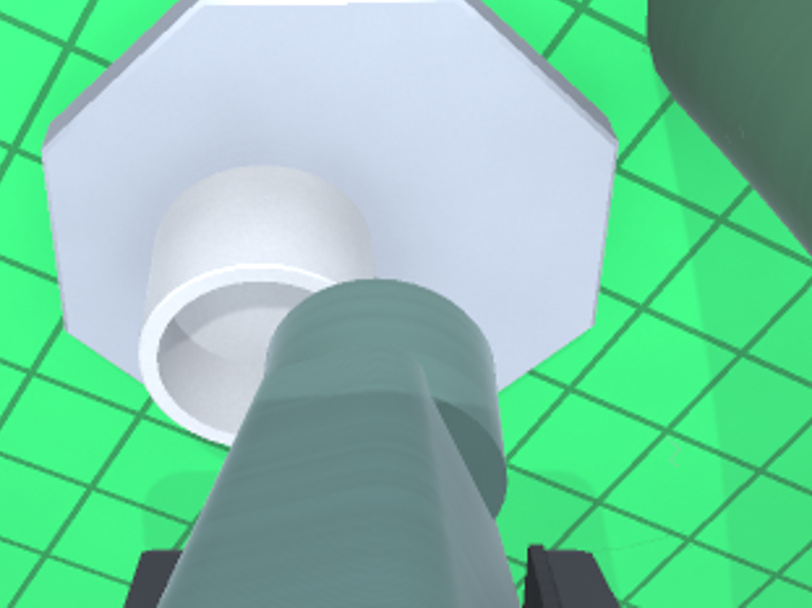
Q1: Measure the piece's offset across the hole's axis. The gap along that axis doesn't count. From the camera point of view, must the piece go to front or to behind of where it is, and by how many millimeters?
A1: To behind, 19.4 mm
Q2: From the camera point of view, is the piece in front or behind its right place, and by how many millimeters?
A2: In front, 19.4 mm
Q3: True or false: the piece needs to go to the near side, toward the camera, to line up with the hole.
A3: False
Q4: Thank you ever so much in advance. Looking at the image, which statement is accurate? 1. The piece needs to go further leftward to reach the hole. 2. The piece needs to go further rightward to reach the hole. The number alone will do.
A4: 1
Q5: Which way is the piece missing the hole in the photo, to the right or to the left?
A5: It's missing it to the right.
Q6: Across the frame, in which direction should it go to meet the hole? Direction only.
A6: left
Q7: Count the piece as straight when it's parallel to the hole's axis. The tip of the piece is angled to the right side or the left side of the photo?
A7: It is angled to the right side.
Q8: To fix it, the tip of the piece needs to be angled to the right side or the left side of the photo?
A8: It needs to be angled to the left side.
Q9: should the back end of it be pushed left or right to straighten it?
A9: right
